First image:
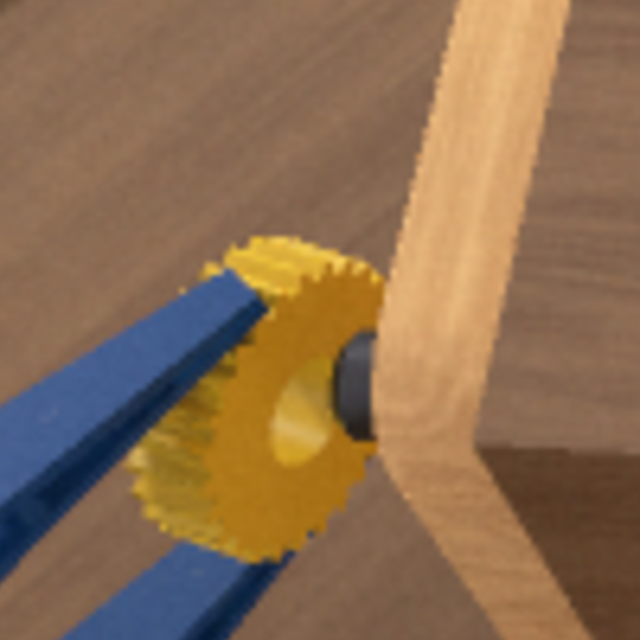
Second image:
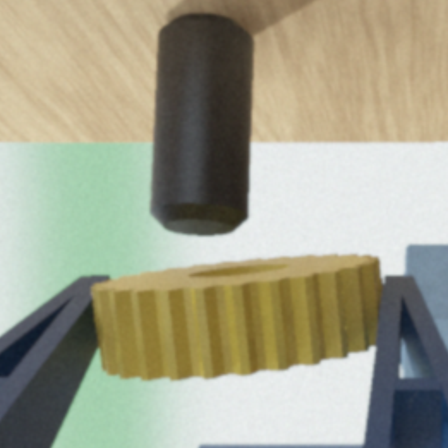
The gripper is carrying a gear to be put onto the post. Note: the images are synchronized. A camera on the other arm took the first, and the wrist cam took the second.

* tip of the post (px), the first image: (345, 383)
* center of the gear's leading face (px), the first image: (308, 410)
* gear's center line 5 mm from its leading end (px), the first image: (270, 397)
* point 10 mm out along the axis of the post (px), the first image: (254, 378)
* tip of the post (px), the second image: (199, 228)
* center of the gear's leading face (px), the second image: (238, 270)
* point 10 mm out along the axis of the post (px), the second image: (195, 310)
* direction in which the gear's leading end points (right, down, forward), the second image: [-0.09, -0.99, -0.13]
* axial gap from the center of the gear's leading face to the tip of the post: 5 mm
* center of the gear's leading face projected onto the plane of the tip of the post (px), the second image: (240, 226)
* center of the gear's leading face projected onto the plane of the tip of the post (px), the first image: (357, 413)

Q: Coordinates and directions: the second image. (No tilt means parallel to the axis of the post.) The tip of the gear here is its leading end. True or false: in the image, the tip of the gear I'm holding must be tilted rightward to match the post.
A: True

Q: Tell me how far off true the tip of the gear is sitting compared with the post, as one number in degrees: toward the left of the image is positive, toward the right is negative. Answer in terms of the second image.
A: 8°

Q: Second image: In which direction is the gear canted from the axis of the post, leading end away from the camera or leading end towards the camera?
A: towards

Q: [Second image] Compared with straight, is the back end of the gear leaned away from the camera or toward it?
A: Away from the camera

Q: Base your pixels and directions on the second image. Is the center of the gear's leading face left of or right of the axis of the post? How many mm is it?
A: right, 5 mm

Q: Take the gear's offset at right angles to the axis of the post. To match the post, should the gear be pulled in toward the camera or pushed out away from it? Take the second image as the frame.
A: Pushed out

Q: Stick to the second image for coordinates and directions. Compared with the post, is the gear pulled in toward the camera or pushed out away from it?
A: Pulled in
